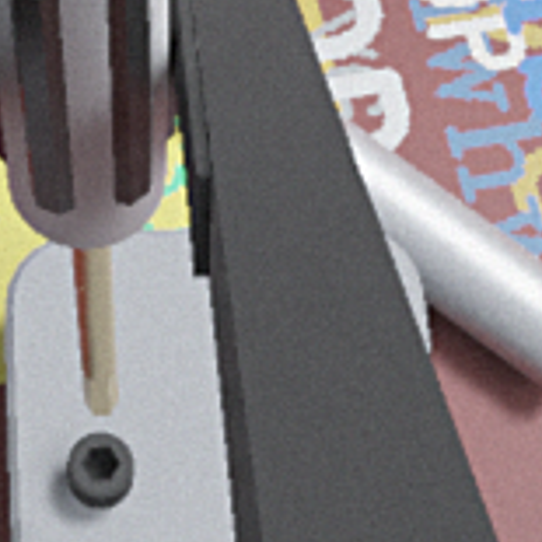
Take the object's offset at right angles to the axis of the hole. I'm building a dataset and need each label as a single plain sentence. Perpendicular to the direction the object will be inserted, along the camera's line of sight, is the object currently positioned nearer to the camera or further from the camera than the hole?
It is positioned further from the camera.
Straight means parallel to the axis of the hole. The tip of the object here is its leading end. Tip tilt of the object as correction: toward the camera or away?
As correction, the tip should be tilted 2° away from the camera.
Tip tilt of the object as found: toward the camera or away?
As found, the tip is tilted 2° toward the camera.
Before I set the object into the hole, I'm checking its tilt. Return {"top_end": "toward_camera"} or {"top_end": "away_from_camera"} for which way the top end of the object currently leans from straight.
{"top_end": "away_from_camera"}
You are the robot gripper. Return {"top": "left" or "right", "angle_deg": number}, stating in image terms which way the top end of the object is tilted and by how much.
{"top": "left", "angle_deg": 2}
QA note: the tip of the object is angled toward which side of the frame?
Right
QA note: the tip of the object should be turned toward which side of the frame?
Left
